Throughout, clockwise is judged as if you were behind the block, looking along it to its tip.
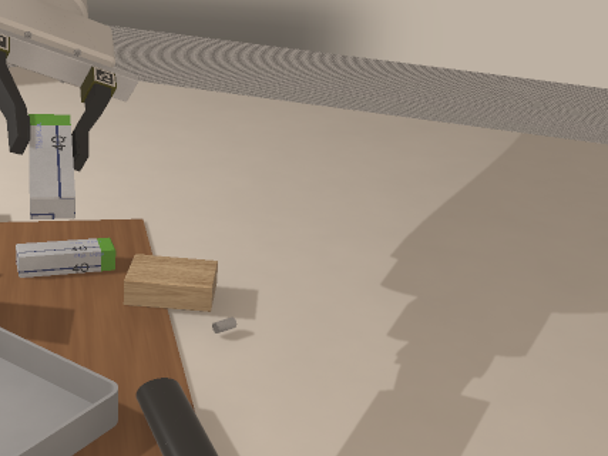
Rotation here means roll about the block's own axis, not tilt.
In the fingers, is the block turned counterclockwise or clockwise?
Clockwise
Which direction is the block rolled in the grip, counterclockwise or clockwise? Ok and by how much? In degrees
Clockwise, 22°
